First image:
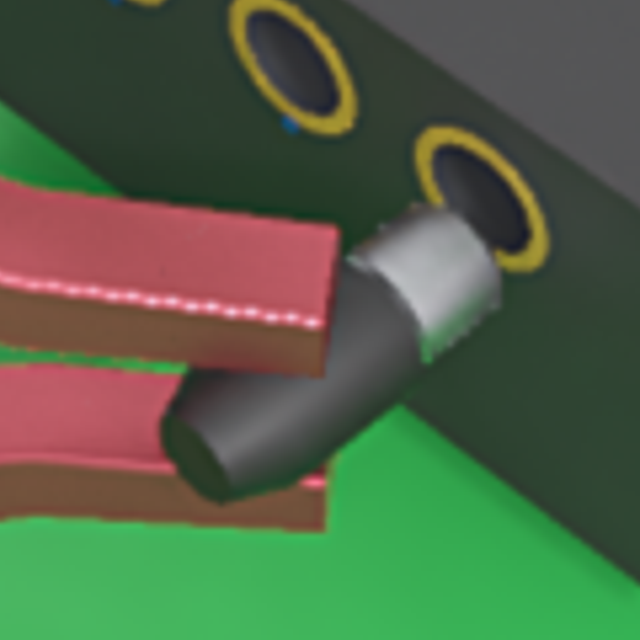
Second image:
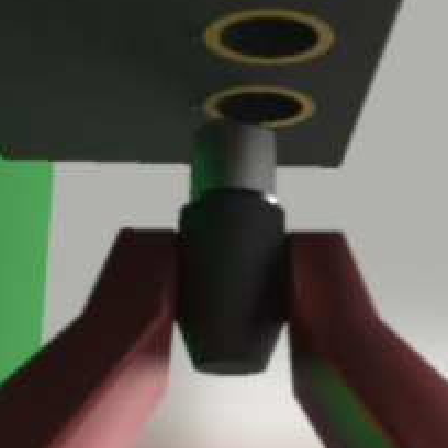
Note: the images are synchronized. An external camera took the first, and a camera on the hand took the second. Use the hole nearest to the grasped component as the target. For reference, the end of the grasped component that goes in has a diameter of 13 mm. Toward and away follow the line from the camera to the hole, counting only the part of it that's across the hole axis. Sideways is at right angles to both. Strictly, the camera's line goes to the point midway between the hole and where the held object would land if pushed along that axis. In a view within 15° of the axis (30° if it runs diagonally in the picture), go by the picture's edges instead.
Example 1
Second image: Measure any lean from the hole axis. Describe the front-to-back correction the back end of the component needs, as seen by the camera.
Leaning away from the camera
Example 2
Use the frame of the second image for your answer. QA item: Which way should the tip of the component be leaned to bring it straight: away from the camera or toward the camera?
The tip should be leaned 2° toward the camera.
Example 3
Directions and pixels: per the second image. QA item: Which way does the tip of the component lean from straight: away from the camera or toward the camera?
The tip leans 2° away from the camera.
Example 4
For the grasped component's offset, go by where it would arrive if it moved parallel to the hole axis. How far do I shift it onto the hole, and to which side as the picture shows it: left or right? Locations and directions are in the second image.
3.9 mm to the right
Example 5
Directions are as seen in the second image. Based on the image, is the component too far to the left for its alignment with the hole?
Yes
